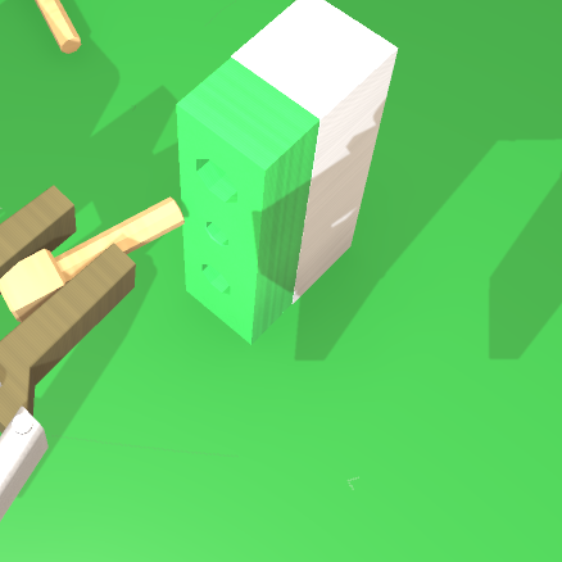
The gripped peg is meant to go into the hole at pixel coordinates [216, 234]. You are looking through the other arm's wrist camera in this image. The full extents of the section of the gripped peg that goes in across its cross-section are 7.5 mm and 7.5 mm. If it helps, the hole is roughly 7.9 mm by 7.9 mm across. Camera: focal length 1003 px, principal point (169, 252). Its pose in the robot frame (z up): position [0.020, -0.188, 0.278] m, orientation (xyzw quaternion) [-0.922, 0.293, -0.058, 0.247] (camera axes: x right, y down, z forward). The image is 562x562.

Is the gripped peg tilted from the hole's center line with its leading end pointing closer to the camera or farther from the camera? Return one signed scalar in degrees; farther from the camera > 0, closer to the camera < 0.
-12
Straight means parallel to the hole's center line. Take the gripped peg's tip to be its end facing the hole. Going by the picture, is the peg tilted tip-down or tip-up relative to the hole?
tip-down
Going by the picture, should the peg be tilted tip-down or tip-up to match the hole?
tip-up
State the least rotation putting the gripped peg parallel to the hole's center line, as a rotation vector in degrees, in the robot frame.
[-1, 5, 18]
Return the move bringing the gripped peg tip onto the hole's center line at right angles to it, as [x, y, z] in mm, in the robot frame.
[2.3, -11.4, -2.3]
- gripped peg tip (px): (178, 209)
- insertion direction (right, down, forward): [0.69, -0.64, 0.33]
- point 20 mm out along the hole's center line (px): (163, 283)
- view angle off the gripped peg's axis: 81°
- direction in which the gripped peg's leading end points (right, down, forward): [0.87, -0.47, 0.13]
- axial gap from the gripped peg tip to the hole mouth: 2.4 mm
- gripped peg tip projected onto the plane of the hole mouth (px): (184, 204)
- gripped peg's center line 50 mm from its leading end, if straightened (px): (39, 335)
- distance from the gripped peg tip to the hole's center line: 11.9 mm
